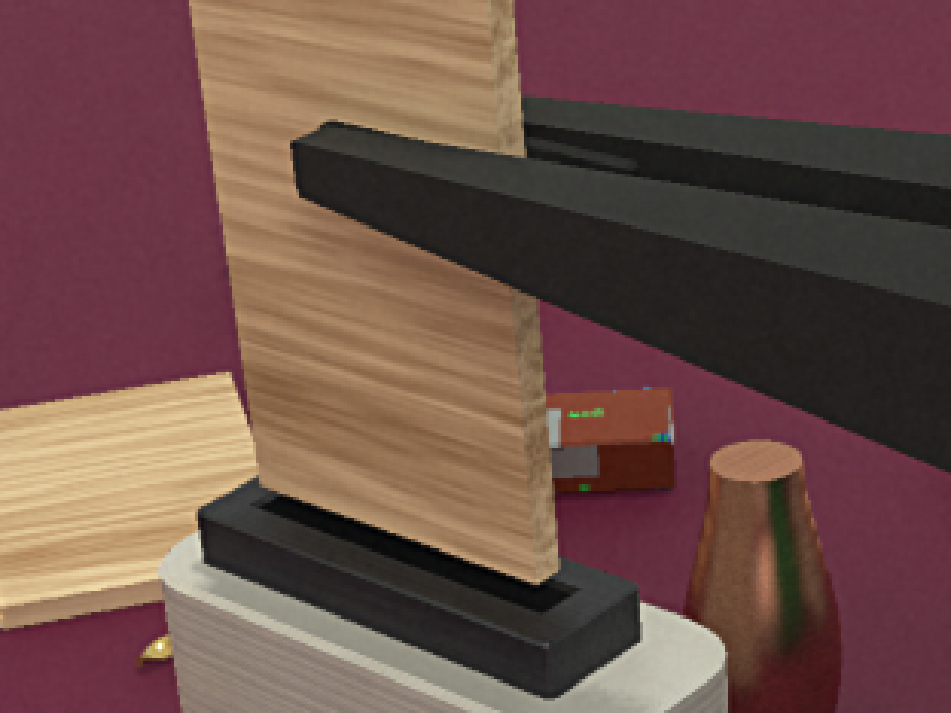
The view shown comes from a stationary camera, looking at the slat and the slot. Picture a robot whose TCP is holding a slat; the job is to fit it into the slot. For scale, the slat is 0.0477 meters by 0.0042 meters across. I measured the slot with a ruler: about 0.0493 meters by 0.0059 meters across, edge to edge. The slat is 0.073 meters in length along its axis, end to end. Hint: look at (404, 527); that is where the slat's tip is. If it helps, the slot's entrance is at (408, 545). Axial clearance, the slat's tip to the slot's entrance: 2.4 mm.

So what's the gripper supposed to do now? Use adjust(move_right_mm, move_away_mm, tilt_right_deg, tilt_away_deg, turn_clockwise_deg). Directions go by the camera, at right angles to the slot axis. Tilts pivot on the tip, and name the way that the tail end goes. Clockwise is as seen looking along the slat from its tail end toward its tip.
adjust(0.3, -0.5, 0, 0, 0)
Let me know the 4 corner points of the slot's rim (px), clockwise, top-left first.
(255, 503), (287, 486), (573, 590), (541, 610)
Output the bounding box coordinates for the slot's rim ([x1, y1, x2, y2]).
[255, 486, 573, 610]
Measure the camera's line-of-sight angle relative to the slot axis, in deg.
62°
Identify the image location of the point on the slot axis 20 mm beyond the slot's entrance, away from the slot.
(392, 401)
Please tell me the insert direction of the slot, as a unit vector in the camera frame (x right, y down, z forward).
[0.09, 0.84, 0.53]
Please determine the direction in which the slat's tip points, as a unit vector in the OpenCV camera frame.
[0.09, 0.84, 0.53]
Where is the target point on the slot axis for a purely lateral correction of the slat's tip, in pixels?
(406, 528)
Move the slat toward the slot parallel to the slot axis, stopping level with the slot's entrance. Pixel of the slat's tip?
(405, 543)
